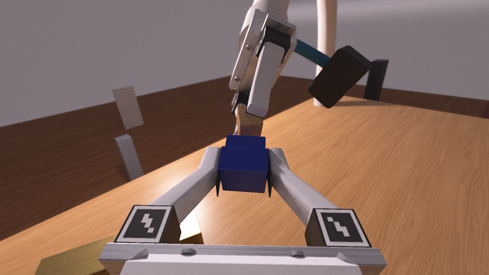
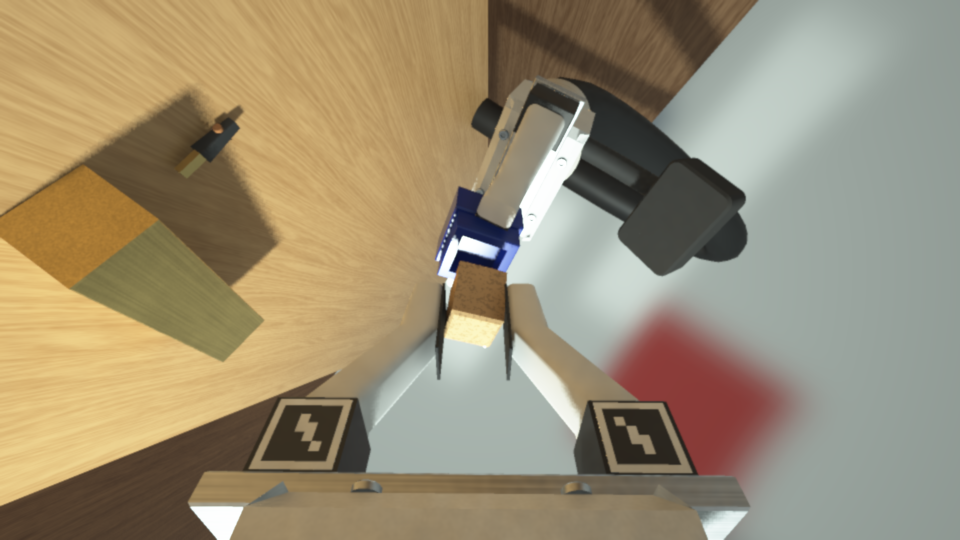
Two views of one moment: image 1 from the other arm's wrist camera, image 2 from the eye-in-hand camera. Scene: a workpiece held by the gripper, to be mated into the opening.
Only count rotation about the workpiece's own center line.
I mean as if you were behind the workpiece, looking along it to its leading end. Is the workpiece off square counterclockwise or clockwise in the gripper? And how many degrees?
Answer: Clockwise, 14 deg
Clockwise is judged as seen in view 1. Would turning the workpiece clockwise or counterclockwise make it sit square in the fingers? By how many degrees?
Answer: Clockwise, 14 deg
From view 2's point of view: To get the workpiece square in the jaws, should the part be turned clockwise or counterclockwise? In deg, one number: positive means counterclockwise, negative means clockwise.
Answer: 14
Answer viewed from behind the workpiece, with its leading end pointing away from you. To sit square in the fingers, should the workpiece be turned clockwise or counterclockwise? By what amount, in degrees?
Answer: Counterclockwise, 14 deg
